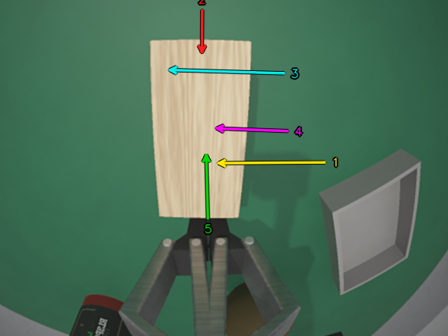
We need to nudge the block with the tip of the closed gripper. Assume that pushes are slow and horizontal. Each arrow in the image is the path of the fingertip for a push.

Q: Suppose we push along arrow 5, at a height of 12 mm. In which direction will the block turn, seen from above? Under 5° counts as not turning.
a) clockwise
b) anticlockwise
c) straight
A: c
